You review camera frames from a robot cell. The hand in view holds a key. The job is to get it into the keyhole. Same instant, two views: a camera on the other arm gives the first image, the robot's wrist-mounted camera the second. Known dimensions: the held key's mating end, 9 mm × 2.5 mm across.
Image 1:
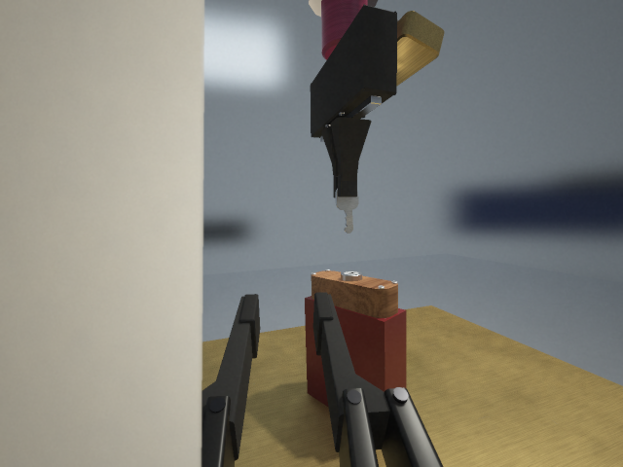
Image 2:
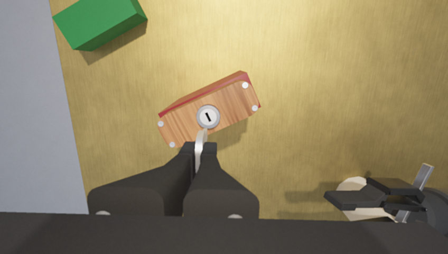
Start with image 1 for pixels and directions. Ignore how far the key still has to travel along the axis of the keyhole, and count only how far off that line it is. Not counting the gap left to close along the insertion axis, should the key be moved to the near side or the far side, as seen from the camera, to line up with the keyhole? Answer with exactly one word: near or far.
far
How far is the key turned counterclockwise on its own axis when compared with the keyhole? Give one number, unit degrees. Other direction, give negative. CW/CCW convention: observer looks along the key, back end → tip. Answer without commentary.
-25.9
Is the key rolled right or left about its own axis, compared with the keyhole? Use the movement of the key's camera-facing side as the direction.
left
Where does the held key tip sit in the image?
(348, 233)
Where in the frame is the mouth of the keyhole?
(351, 273)
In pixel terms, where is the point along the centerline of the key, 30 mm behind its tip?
(347, 202)
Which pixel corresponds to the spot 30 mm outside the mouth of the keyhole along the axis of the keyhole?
(350, 243)
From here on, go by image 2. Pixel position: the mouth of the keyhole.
(208, 117)
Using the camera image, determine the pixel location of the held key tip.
(205, 132)
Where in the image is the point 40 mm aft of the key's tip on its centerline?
(199, 156)
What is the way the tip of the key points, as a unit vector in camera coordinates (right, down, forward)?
[0.00, -0.33, 0.95]
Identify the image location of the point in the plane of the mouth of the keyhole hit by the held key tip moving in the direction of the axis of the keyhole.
(209, 119)
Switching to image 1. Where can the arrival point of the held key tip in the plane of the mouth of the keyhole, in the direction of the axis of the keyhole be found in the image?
(349, 273)
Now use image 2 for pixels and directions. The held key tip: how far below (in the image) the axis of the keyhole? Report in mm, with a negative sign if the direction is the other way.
2.6
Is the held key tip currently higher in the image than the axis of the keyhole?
no
